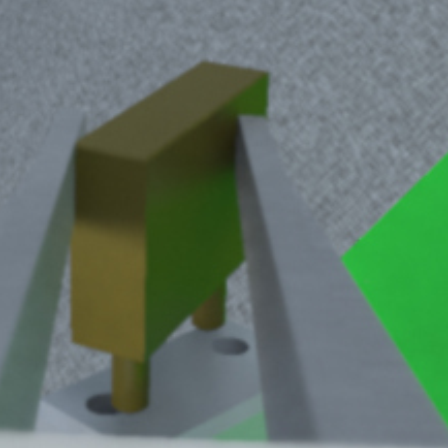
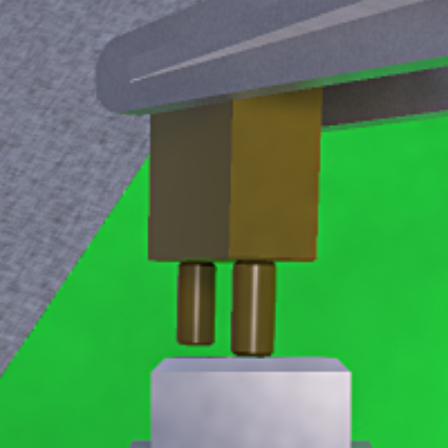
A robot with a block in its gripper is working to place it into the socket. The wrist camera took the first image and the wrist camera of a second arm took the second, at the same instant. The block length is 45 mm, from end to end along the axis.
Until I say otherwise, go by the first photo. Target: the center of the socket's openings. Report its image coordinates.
(171, 373)
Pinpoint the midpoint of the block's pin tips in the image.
(171, 362)
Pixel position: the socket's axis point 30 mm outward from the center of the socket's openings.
(176, 202)
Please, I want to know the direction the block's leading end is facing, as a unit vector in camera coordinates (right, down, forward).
[-0.01, 0.93, 0.37]
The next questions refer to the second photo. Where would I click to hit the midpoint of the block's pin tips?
(221, 350)
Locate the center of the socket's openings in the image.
(231, 356)
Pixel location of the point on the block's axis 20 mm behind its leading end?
(225, 212)
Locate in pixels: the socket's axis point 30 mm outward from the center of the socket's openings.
(231, 148)
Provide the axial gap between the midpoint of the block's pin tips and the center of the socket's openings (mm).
1.0
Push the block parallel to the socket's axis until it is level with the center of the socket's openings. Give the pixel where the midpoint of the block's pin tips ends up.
(222, 356)
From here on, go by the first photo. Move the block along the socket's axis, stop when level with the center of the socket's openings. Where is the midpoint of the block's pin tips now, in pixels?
(171, 367)
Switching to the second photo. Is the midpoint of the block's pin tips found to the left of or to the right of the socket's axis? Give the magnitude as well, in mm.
1.5 mm left
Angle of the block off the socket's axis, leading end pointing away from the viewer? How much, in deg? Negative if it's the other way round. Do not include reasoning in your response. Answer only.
2
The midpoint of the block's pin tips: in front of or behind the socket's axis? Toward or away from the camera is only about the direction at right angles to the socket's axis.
Behind
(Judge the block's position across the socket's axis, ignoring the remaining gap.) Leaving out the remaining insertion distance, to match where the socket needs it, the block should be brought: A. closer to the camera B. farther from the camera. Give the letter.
A
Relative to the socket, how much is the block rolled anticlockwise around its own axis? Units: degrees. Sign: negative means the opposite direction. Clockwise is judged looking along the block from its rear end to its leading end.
18
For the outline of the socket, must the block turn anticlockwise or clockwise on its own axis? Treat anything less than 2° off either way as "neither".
Clockwise
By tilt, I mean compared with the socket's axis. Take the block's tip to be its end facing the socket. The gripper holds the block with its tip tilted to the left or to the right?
The tip is tilted to the left.
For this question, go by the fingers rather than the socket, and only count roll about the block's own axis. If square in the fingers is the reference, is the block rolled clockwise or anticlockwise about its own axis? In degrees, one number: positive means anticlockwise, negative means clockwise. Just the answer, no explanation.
-26
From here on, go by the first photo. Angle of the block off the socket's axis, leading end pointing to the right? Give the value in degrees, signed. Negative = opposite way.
0
